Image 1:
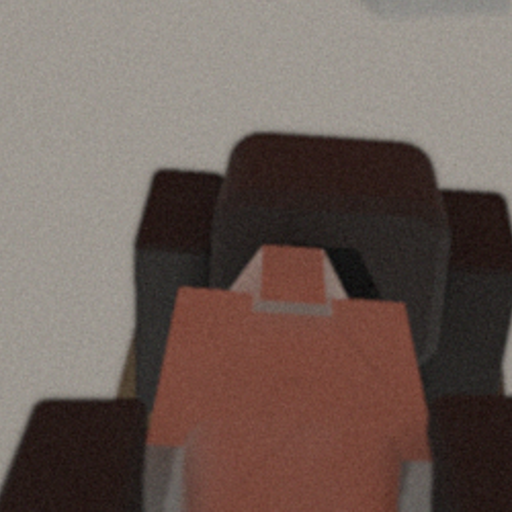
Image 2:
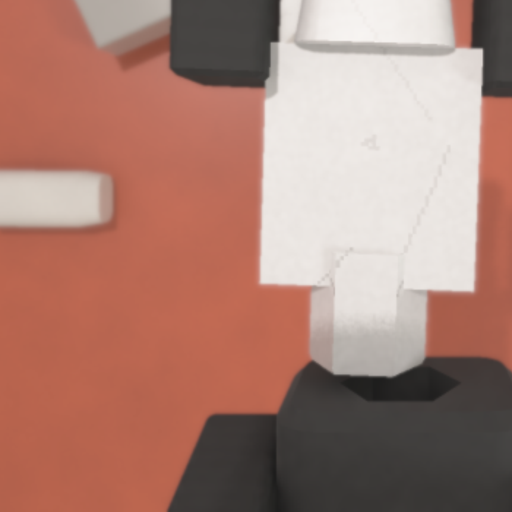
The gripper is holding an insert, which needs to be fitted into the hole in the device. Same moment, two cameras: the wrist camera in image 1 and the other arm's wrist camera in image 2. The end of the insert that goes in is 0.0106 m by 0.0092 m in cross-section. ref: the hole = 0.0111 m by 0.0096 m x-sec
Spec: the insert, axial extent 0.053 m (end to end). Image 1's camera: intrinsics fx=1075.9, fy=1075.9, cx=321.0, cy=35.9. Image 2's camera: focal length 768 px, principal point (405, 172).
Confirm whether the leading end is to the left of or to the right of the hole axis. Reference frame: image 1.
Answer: left
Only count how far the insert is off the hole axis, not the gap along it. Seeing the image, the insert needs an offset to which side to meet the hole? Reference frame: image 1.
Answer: The right
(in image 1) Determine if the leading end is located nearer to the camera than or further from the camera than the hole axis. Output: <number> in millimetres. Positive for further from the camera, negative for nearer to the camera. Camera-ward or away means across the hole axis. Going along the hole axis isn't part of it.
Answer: -1.0
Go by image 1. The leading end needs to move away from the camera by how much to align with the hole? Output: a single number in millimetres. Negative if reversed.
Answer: +1.0
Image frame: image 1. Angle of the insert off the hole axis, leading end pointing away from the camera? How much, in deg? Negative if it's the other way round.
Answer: +1.2
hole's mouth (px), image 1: (322, 293)
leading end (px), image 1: (288, 291)
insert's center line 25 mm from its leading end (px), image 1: (288, 470)
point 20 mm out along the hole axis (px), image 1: (320, 429)
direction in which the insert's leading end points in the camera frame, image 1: [-0.03, -0.25, 0.97]
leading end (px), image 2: (366, 361)
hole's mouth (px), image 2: (400, 382)
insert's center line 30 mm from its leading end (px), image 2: (377, 31)
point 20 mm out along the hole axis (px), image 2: (400, 161)
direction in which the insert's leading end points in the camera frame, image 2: [-0.03, 1.00, 0.03]
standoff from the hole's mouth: 1.7 mm
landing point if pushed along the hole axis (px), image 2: (366, 379)
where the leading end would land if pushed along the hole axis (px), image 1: (289, 282)
